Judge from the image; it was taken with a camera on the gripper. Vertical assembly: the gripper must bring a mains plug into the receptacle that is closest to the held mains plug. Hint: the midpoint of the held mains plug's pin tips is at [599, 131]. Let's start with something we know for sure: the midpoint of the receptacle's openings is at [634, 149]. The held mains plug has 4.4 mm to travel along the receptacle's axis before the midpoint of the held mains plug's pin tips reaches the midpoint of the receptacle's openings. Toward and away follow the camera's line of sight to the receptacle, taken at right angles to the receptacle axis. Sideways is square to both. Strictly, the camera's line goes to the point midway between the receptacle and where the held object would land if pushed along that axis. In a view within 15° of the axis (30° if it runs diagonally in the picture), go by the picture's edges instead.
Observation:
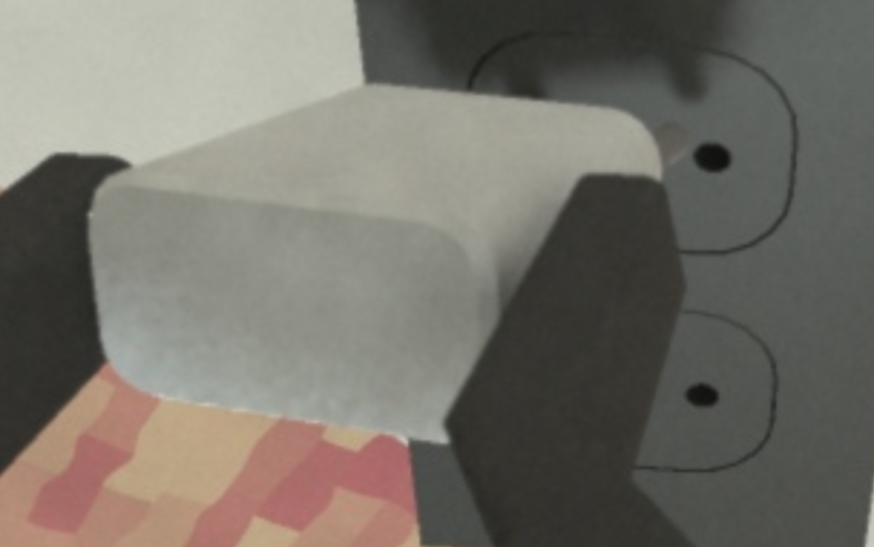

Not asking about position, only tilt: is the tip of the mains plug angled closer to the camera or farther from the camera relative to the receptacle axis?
farther
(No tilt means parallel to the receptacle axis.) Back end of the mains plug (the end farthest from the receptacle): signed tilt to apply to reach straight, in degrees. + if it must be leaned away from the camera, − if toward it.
8°
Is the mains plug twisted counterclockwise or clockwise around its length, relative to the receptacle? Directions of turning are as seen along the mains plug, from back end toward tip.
counterclockwise
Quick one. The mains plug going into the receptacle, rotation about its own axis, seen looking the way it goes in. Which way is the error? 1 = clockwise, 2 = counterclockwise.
2
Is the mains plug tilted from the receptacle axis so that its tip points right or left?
right
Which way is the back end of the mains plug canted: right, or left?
It's canted left.
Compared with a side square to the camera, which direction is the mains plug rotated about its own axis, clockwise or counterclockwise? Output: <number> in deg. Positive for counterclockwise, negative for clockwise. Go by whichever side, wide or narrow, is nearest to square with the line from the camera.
-33
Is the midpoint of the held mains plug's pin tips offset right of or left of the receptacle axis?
left
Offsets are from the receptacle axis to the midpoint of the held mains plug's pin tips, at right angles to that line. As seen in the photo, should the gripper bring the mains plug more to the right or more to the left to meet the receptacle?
It should bring it more to the right.
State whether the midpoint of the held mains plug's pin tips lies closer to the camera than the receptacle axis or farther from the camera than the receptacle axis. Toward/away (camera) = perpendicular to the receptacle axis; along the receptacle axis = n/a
closer
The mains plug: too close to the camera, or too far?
Too close
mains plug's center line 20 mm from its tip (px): [487, 194]
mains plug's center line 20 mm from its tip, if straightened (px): [538, 245]
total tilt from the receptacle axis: 21 degrees
